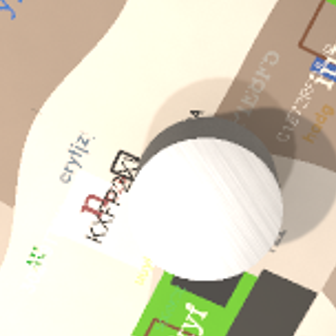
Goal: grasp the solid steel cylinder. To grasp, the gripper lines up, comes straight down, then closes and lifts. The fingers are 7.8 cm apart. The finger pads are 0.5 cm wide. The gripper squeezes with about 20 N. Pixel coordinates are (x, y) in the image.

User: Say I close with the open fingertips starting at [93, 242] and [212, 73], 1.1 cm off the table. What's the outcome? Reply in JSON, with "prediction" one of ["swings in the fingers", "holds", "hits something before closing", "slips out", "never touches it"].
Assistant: {"prediction": "slips out"}
